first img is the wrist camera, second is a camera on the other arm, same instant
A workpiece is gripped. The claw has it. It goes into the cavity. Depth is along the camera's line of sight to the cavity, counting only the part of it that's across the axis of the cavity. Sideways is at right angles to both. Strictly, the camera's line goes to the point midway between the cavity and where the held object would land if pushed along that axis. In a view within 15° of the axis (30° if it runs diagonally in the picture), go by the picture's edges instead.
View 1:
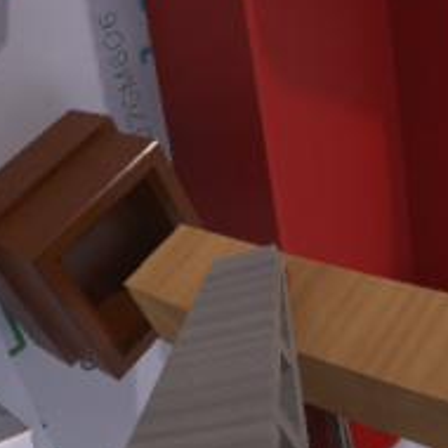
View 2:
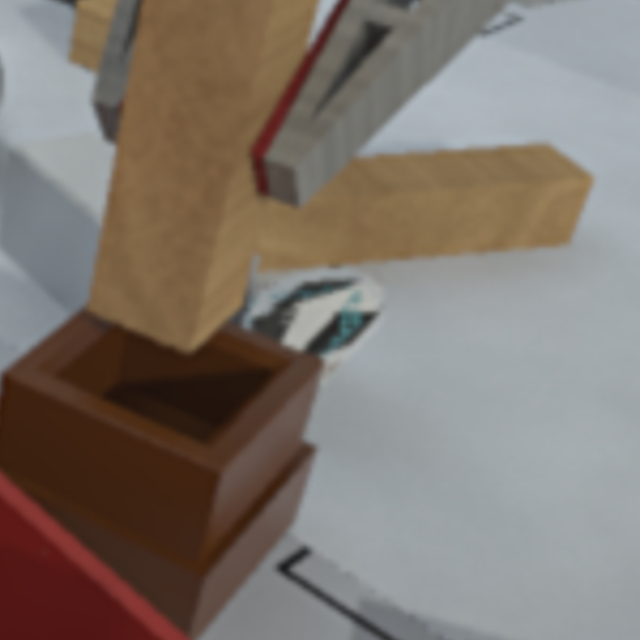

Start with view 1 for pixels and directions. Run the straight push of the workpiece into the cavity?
Yes. It's lined up and straight, so push it straight in.
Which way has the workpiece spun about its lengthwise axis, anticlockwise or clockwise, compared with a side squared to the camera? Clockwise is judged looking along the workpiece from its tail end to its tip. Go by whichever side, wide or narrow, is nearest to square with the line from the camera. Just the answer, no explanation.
Clockwise
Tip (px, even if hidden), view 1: (169, 282)
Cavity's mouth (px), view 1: (137, 264)
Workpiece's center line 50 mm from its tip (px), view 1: (409, 363)
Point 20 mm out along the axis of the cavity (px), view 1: (212, 291)
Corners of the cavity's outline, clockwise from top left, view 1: (64, 261), (151, 177), (201, 264), (125, 347)
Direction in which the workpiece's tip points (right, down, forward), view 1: [-0.75, -0.03, 0.66]
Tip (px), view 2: (163, 312)
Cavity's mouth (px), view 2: (166, 364)
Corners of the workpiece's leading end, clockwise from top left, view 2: (93, 314), (142, 274), (232, 310), (186, 353)
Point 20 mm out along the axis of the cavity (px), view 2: (194, 238)
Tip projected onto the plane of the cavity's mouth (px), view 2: (153, 358)
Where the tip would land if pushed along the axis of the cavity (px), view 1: (142, 271)
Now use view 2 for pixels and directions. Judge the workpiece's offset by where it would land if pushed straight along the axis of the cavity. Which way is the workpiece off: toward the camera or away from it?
Away from the camera, 0.8 mm.
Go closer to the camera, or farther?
Closer.
